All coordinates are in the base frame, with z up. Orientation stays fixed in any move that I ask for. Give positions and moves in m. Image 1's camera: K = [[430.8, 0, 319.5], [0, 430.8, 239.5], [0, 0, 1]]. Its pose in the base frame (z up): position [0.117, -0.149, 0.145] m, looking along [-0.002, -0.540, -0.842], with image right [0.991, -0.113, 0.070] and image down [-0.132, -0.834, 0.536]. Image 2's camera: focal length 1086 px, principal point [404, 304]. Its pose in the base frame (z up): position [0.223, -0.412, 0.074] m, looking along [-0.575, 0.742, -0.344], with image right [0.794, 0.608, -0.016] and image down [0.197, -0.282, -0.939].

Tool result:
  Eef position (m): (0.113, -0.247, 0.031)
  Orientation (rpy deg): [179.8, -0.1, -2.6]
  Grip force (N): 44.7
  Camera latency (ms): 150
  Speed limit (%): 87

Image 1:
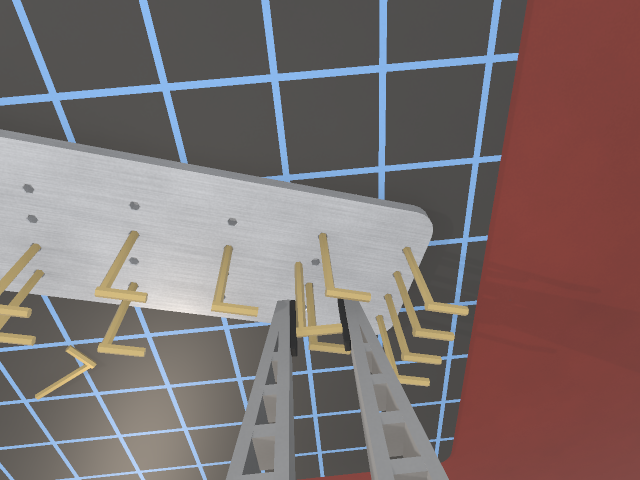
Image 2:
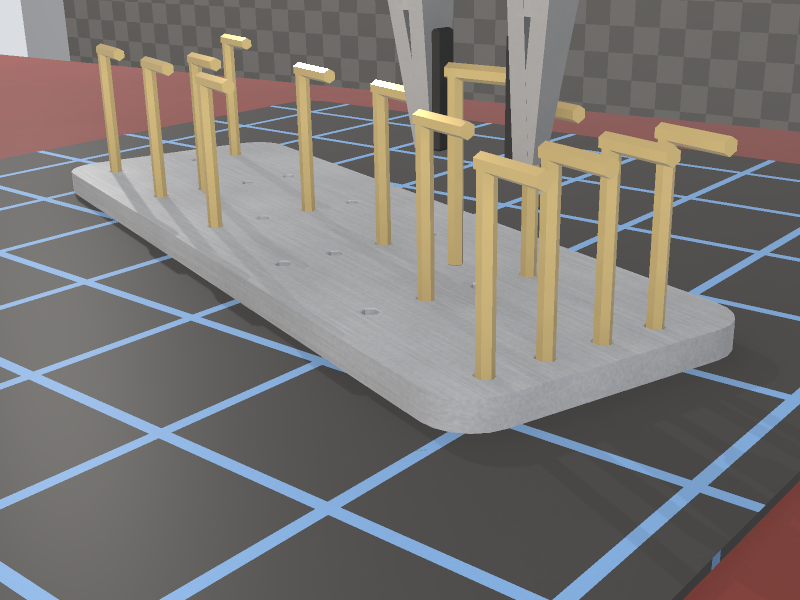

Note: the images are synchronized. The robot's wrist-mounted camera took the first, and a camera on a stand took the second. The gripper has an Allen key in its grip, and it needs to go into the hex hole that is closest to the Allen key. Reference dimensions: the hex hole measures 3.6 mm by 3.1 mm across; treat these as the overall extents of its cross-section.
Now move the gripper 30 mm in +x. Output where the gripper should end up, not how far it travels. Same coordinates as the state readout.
(0.143, -0.247, 0.031)
